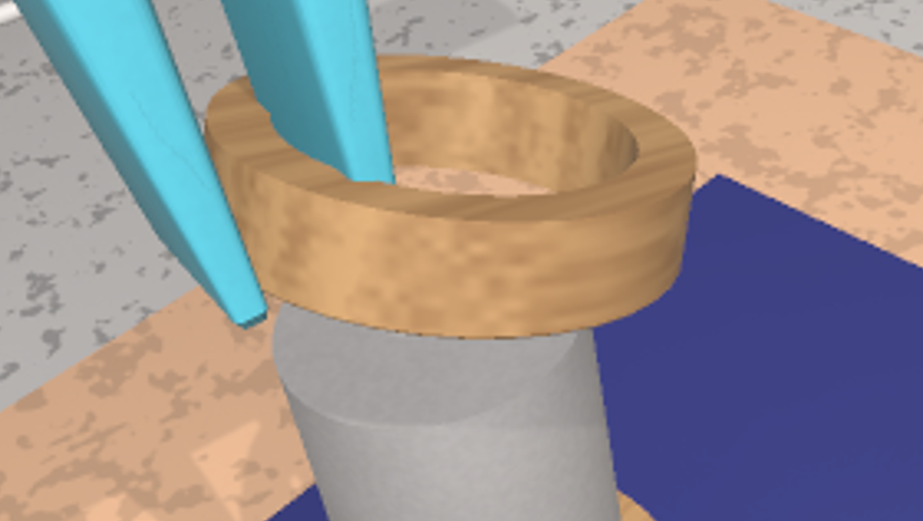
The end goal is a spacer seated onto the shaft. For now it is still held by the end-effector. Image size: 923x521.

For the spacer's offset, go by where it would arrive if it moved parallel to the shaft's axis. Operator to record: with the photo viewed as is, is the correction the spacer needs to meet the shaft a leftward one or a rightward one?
Leftward

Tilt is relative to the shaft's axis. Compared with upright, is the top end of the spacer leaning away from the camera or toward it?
away

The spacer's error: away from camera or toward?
Toward the camera.

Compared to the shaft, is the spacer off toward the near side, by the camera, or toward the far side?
Toward the near side, 2.1 mm.

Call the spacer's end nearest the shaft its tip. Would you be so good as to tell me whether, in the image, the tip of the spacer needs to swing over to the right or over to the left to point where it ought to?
It needs to swing 17° over to the right.

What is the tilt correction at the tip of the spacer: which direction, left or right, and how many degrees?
Right, 17°

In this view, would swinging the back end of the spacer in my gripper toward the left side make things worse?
No
